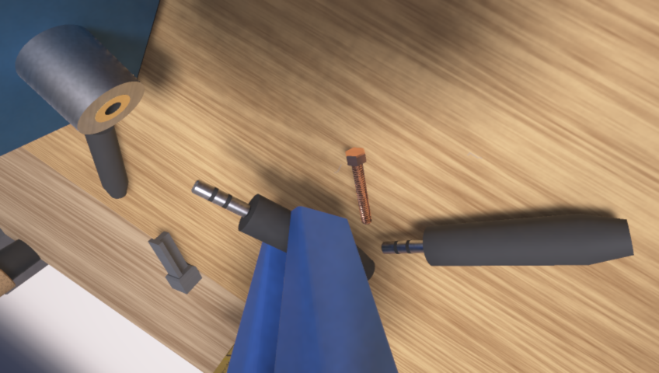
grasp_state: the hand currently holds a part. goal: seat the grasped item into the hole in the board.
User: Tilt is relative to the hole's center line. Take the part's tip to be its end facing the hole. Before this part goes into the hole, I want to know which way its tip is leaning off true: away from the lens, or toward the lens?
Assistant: Toward the lens

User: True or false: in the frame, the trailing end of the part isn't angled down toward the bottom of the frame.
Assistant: True

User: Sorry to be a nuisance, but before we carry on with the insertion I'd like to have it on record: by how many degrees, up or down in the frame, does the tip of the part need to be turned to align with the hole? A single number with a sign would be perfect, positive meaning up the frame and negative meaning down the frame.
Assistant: +18.0°

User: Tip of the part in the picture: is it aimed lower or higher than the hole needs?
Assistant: lower
